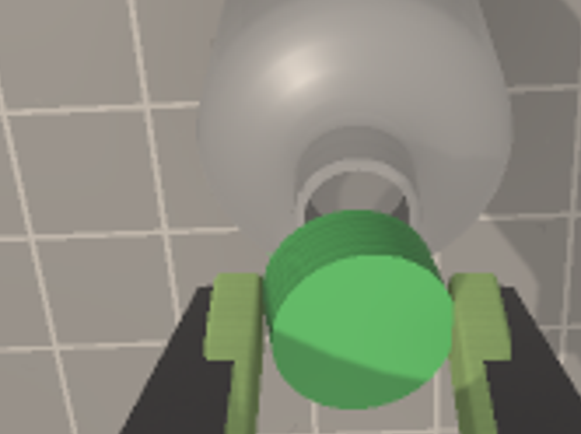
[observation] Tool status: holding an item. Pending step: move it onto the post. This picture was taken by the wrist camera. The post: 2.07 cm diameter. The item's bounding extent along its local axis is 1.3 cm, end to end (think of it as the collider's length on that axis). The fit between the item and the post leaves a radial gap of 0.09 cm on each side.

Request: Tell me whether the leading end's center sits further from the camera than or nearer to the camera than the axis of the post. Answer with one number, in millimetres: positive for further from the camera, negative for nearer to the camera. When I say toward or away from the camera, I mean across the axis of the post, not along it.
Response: 0
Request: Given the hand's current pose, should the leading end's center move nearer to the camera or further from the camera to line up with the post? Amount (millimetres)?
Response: 0 mm
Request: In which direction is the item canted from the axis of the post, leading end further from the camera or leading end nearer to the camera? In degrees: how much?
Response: 0.4° nearer
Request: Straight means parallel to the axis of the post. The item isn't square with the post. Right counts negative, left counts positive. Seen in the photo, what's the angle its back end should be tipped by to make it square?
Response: 8.8°
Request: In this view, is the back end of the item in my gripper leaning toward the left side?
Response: No
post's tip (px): (357, 218)
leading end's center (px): (349, 286)
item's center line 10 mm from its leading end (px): (361, 324)
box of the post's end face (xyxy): [295, 162, 418, 270]
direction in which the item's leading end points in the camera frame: [-0.15, -0.54, 0.83]
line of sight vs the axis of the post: 28.9°
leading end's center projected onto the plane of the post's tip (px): (347, 218)
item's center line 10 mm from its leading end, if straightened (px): (350, 324)
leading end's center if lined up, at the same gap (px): (359, 285)
